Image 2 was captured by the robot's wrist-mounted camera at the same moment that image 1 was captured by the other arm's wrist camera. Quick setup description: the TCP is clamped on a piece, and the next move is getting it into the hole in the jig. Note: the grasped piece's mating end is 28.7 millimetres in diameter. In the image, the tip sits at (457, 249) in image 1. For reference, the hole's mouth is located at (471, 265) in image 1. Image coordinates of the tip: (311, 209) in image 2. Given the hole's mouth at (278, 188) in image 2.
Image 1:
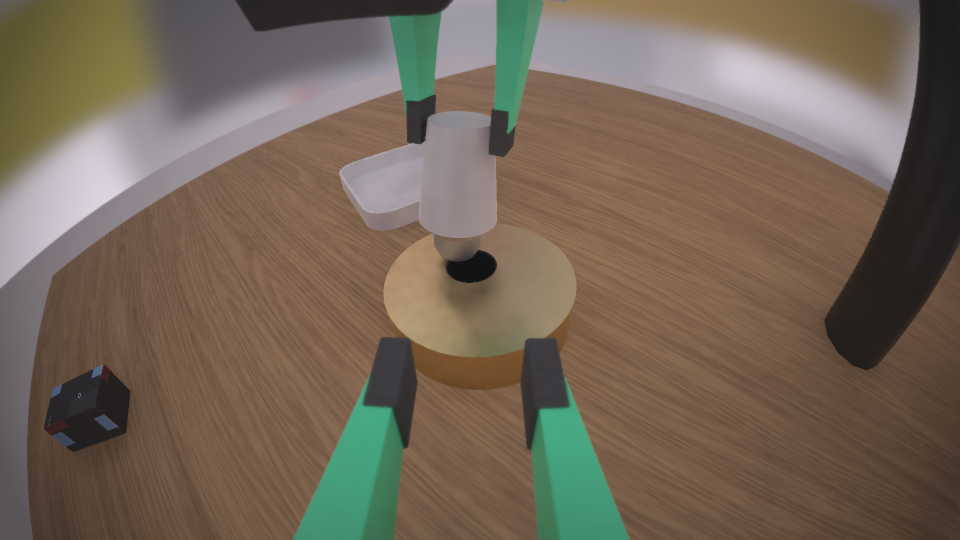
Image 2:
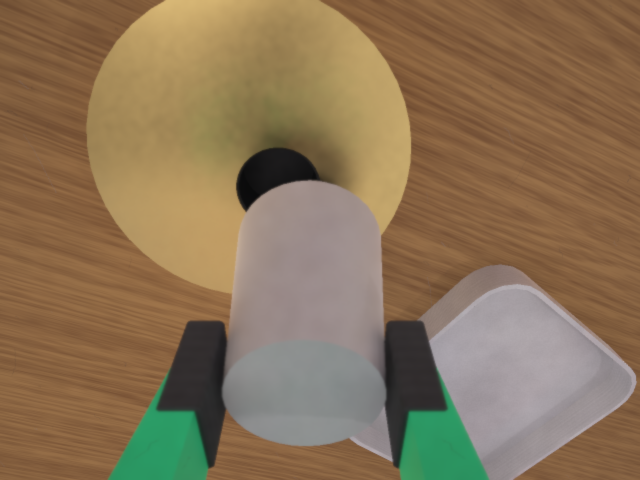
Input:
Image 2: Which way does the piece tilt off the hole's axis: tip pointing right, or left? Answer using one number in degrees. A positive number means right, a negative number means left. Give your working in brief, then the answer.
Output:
Tip at (311, 209)
50 mm back along its center line: (307, 297)
If it were straight, that would be at (323, 285)
The difference has a component of 15.9 px left
At about 3.68 px/mm, that's 15.9 / 3.68 = 4.3 mm
Its back end leans asin(4.3 / 50) = 5° that way, so its tip points right
So: 5
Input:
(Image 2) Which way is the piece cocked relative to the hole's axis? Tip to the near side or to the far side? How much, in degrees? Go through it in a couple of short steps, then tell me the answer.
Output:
If it were straight, the piece would be seen about 24° from end-on
It's seen about 29° from end-on
Its back end leans 29 - 24 = 5° to the far side, so its tip points to the near side
So: near side, 5°
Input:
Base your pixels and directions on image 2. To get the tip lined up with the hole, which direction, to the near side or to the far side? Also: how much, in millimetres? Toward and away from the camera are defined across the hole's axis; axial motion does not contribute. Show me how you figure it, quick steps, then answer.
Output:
Image 2: tip at (311, 209), hole at (278, 188)
Image 1: tip at (457, 249), hole at (471, 265)
Let g be the gap along the axis, d the offset away from image 2's camera, and s the offset to the right in image 2
s ≈ 11.2 mm
In image 2 it looks 7.5 mm out along the axis: 0.36 g + 0.93 d - 0.09 s = 7.5
In image 1 it looks 10.3 mm out along the axis: 0.76 g + 0.61 d + 0.21 s = 10.3
Solving: g = 4.5 mm, d = 7.4 mm
So: near side, 7.4 mm
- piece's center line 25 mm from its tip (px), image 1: (457, 215)
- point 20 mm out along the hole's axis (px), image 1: (469, 238)
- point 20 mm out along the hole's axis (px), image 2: (278, 211)
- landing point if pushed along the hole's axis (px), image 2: (310, 205)
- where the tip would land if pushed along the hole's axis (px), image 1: (457, 255)
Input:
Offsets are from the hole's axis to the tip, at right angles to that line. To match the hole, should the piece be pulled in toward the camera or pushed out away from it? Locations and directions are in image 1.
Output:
Pulled in
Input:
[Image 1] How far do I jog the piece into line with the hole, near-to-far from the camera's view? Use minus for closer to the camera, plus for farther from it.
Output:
-10.9 mm
